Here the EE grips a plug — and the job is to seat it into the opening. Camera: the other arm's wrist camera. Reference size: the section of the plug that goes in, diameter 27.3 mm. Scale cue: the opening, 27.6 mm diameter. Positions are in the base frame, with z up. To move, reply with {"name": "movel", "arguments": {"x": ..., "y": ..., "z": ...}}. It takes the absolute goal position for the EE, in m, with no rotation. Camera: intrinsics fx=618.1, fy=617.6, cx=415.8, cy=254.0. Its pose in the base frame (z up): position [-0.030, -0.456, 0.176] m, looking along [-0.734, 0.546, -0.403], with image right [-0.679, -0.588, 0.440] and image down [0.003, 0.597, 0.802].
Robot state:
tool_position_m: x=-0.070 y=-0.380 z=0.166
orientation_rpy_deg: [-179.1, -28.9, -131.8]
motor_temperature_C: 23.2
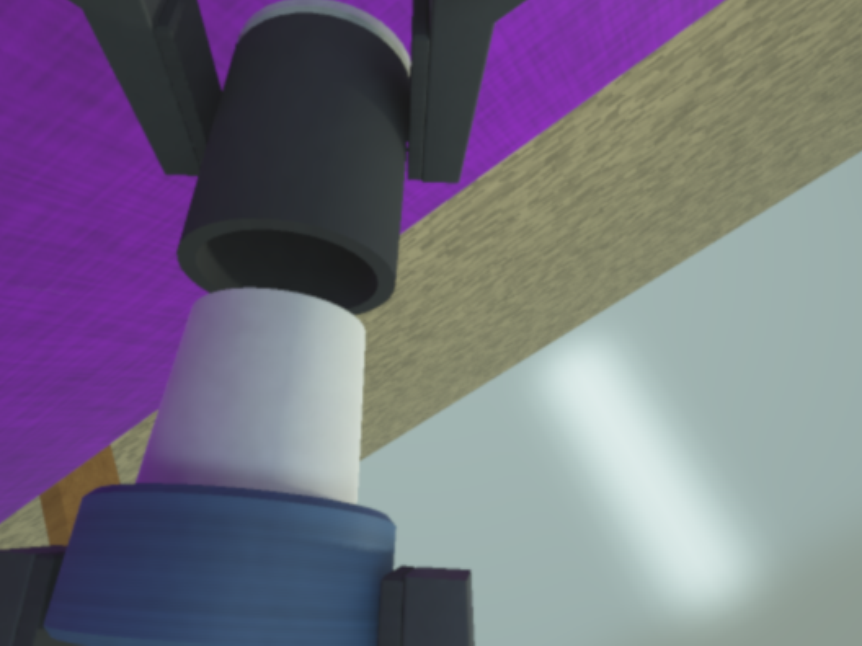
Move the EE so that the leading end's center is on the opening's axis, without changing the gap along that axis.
{"name": "movel", "arguments": {"x": -0.070, "y": -0.380, "z": 0.166}}
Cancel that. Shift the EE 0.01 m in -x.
{"name": "movel", "arguments": {"x": -0.080, "y": -0.380, "z": 0.166}}
